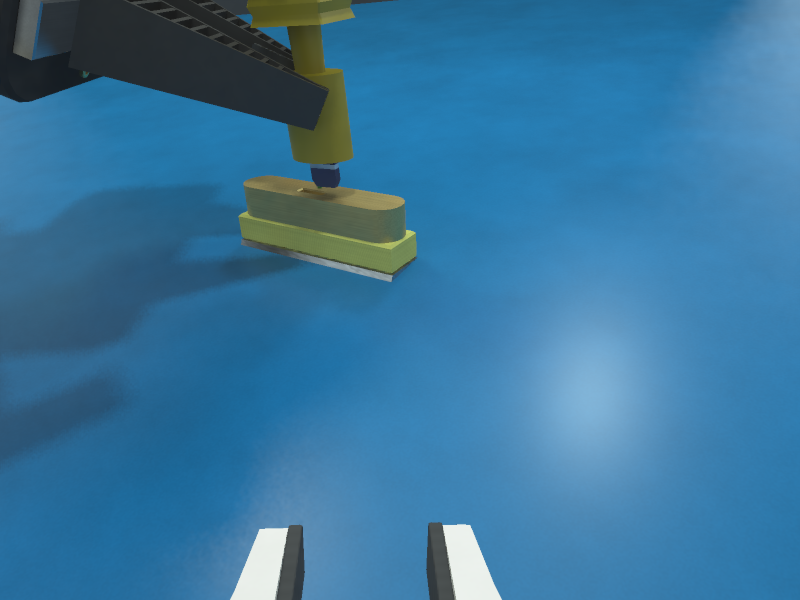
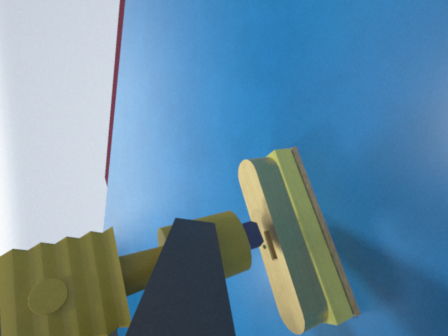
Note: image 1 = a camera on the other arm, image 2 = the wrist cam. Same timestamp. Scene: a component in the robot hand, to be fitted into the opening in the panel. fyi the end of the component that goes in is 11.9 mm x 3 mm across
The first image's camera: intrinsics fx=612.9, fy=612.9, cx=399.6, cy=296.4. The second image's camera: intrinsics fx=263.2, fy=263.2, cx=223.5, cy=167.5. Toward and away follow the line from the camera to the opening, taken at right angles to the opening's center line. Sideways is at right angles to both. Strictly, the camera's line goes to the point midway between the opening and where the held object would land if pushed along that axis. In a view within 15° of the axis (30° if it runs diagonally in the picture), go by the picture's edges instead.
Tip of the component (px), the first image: (327, 186)
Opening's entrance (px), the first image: (311, 191)
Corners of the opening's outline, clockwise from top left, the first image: (297, 190), (303, 188), (326, 192), (321, 194)
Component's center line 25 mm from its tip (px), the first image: (318, 124)
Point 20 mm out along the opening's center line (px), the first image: (306, 143)
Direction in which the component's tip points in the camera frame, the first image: [0.09, 0.87, 0.48]
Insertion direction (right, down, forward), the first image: [0.04, 0.88, 0.47]
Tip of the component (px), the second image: (259, 232)
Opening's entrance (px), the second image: (270, 245)
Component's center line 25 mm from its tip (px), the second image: (211, 247)
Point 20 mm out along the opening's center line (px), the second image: (232, 257)
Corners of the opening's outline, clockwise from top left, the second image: (264, 232), (268, 231), (277, 258), (272, 259)
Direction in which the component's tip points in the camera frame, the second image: [0.86, -0.13, 0.49]
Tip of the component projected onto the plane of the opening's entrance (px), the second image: (263, 231)
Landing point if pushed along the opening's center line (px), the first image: (327, 192)
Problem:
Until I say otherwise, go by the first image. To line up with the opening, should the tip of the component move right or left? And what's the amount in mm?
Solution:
6.5 mm left
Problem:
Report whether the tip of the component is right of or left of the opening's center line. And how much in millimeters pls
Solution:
6.5 mm right
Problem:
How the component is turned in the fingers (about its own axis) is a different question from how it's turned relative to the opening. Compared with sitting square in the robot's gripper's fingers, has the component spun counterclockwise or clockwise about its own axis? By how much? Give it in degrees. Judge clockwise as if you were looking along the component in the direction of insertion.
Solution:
28° clockwise
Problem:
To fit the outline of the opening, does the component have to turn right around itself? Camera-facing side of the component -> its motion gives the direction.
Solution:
No
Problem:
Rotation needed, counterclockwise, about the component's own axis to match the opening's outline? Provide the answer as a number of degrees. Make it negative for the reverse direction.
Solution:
-4
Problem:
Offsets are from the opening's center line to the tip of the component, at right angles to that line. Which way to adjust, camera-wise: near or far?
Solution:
Far.
